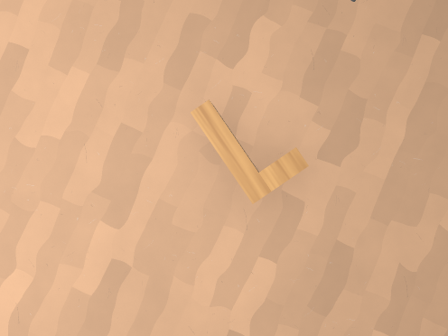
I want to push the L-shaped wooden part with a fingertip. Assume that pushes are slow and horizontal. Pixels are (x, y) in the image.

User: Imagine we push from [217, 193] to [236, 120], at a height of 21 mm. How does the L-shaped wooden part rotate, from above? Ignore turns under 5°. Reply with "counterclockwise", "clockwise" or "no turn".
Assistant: clockwise
